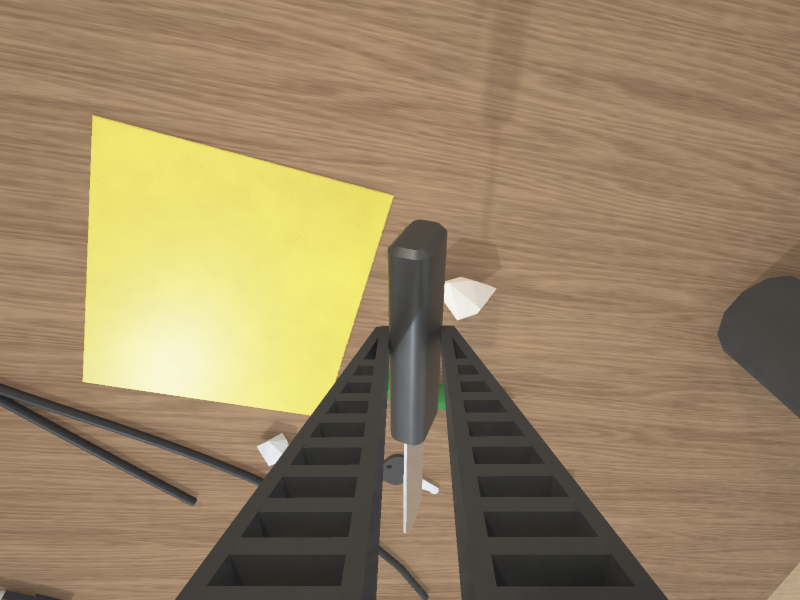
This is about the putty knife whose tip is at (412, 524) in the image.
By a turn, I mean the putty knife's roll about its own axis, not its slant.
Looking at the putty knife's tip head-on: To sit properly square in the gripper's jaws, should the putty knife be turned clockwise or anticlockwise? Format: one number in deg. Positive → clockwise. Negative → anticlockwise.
21
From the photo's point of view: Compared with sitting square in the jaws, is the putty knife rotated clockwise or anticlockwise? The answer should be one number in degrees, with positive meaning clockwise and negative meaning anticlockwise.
21
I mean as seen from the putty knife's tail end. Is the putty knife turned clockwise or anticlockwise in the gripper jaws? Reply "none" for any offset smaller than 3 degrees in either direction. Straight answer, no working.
Clockwise
